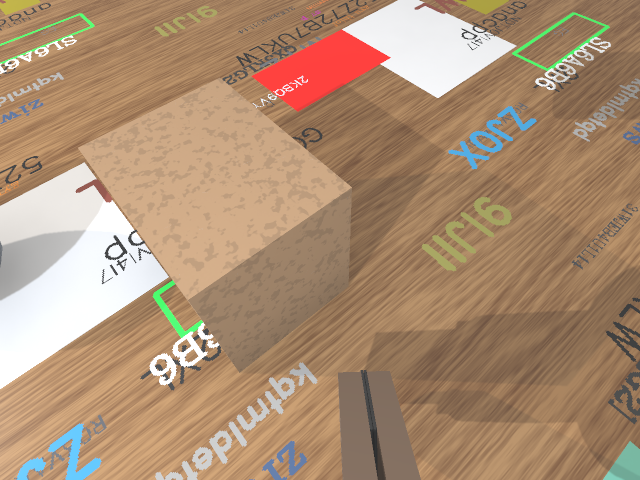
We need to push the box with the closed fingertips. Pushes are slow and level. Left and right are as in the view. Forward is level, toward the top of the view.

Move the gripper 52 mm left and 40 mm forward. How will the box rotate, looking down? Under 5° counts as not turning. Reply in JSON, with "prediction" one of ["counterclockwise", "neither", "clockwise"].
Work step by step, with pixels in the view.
The push goes from [364, 393] to [251, 308].
In the view, it goes mostly left.
The center of mass is at [229, 225]. Projected to the push's height, it's at [240, 253].
The push's line passes below the center of mass.
Pushing left, below the center of mass, turns it clockwise.
Answer: {"prediction": "clockwise"}
